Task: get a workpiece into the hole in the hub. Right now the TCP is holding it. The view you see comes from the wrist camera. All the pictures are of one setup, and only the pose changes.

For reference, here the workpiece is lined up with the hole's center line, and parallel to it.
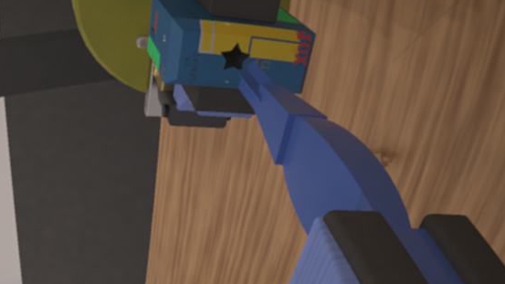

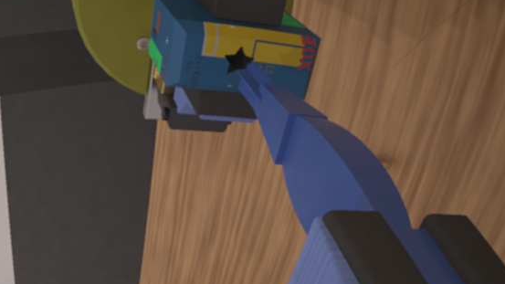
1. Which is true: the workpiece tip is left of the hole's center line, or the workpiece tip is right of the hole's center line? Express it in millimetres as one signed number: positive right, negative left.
0.0
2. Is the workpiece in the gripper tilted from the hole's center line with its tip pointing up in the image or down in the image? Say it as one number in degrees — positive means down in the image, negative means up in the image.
0
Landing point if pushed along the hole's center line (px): [238, 62]
